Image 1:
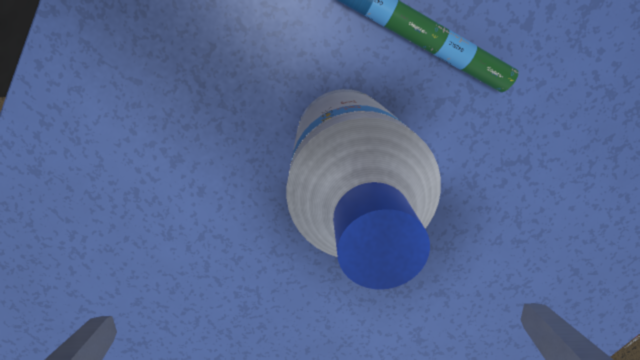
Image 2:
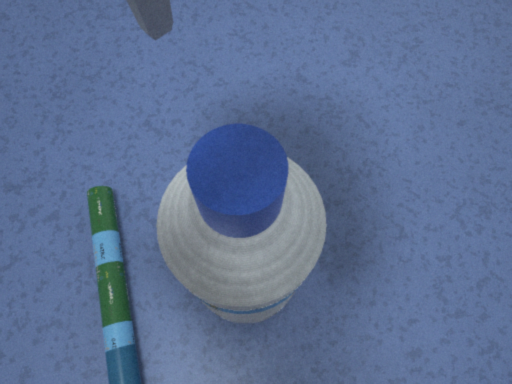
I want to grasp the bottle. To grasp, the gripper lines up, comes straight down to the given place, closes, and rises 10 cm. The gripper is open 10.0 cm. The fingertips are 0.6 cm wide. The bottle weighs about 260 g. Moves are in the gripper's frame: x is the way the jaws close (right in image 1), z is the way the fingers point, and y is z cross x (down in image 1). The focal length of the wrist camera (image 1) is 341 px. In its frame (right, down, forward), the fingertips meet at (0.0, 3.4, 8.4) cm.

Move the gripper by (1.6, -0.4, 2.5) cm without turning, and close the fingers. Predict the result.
It's held firmly, and lifts cleanly.

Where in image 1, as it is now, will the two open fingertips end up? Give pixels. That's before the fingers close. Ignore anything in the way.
(206, 252) and (529, 243)

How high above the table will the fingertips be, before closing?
14.0 cm
